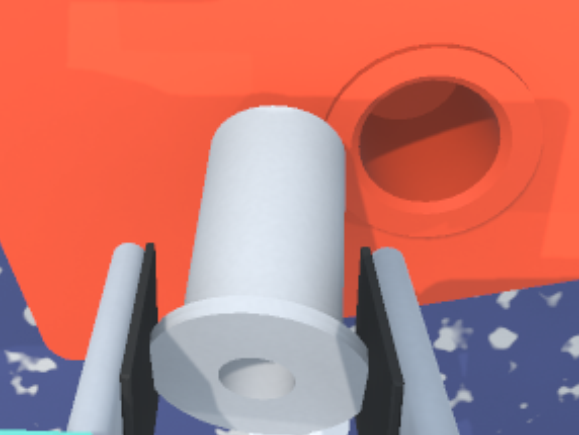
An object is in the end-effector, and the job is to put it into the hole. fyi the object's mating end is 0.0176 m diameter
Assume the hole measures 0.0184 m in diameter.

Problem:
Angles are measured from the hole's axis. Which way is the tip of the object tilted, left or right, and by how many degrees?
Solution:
Right, 8 degrees

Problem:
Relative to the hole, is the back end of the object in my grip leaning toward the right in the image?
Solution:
No

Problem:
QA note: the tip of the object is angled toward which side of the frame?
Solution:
Right

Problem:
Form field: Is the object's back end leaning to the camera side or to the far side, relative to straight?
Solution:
The back end leans 15° to the far side.

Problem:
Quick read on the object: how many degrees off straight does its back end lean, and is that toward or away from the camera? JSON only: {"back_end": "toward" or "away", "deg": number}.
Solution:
{"back_end": "away", "deg": 15}

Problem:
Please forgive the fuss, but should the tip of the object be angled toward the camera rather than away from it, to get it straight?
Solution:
No

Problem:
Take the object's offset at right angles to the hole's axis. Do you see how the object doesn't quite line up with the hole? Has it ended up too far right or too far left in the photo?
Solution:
It's ended up too far left.
